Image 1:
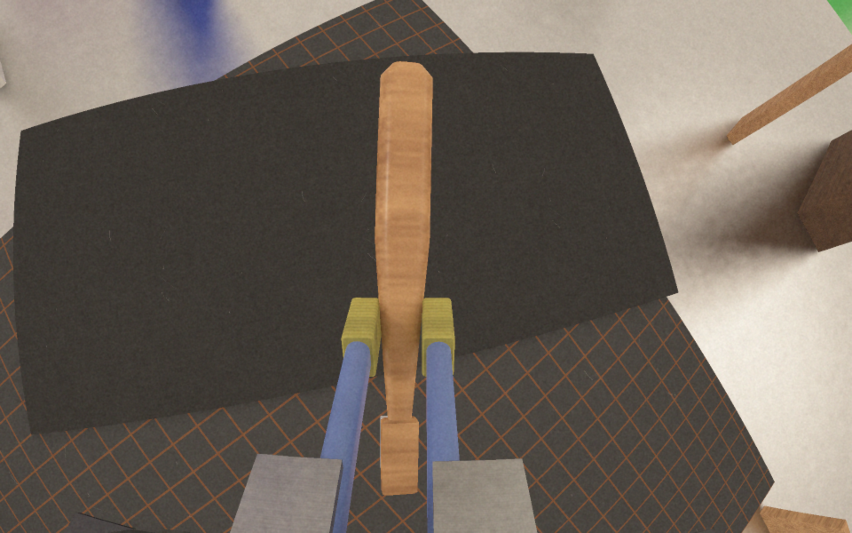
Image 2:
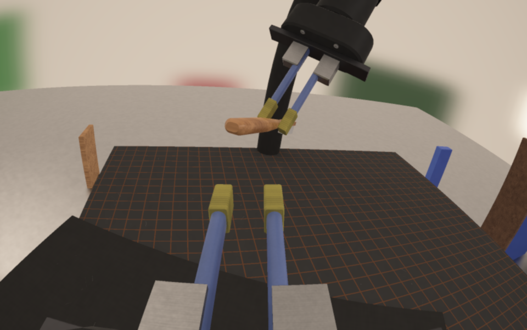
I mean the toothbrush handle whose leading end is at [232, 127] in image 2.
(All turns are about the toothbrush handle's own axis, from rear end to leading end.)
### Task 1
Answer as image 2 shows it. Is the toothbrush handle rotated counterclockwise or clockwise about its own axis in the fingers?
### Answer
counterclockwise
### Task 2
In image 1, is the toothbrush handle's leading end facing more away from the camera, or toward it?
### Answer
away
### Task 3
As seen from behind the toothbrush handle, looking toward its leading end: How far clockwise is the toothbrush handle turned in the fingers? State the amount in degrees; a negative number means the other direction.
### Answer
+12.3
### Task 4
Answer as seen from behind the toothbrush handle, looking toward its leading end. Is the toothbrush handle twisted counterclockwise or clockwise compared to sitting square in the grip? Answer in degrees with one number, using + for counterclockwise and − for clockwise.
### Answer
-12.3
